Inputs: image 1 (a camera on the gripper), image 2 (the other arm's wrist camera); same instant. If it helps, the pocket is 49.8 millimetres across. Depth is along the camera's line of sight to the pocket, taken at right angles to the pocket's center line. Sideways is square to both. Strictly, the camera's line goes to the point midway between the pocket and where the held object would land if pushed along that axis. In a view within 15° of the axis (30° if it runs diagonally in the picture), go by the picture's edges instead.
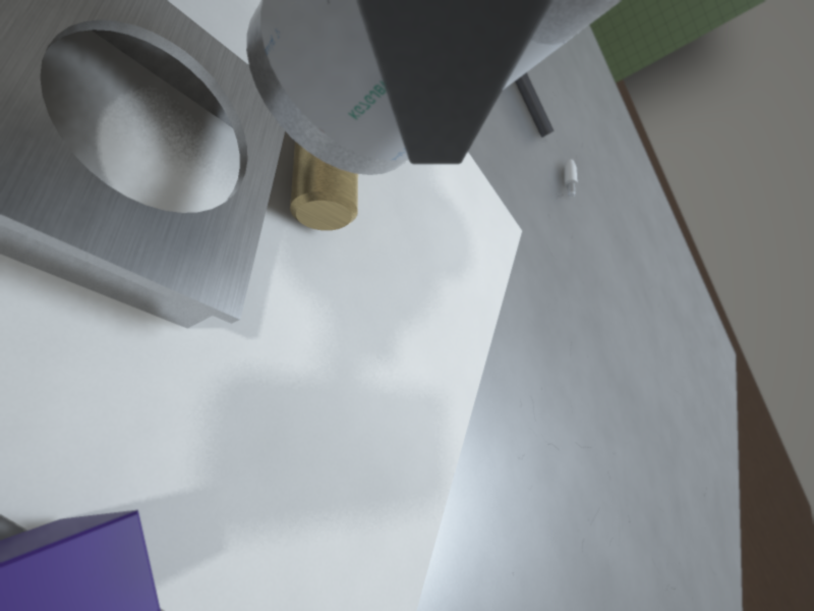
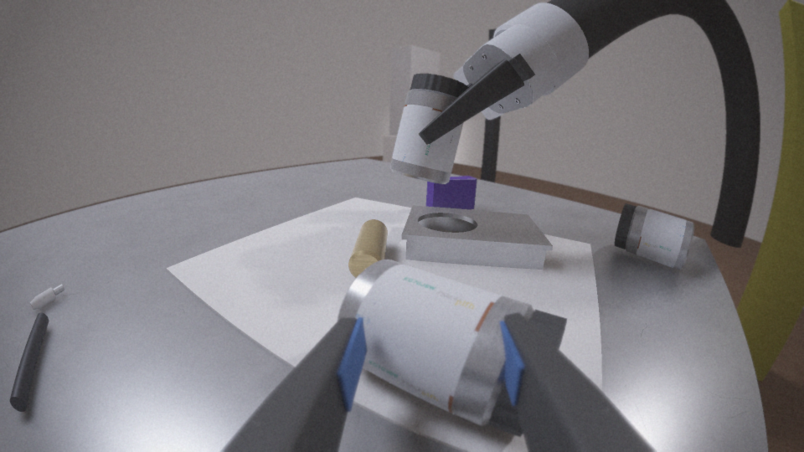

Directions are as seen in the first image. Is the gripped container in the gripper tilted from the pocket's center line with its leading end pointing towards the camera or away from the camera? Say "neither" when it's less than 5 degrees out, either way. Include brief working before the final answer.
Leading end at (338, 86)
10 mm back along its center line: (361, 61)
If it were straight, that would be at (368, 63)
The difference has a component of 3.8 px towards the camera
At about 2.29 px/mm, that's 3.8 / 2.29 = 1.7 mm
Its top leans asin(1.7 / 10) = 10° that way, so its leading end points away from the camera
So: Away
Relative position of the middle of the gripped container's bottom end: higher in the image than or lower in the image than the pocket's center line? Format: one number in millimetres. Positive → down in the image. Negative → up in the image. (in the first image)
21.5
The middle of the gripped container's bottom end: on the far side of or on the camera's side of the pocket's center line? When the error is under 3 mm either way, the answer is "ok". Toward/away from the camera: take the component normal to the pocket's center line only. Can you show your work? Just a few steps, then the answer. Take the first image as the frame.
The first image: leading end at (338, 86), pocket at (158, 117)
The second image: leading end at (418, 176), pocket at (447, 221)
Let g be the gap along the axis, d the offset away from the first image's camera, and s the offset downward in the first image
s ≈ 21.5 mm
In the first image it looks 33.9 mm out along the axis: 0.68 g + 0.73 d - 0.08 s = 33.9
In the second image it looks 32.8 mm out along the axis: 0.95 g - 0.3 d + 0.1 s = 32.8
Solving: g = 36.8 mm, d = 14.5 mm
So: Far side
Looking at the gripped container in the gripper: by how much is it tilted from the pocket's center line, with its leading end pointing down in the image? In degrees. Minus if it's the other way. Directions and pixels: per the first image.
7
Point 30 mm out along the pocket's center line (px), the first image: (224, 46)
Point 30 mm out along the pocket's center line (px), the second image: (450, 186)
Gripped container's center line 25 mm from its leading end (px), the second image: (426, 145)
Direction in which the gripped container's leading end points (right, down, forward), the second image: [-0.23, 0.94, 0.24]
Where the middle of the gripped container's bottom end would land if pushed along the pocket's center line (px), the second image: (416, 221)
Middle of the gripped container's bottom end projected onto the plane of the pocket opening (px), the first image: (251, 156)
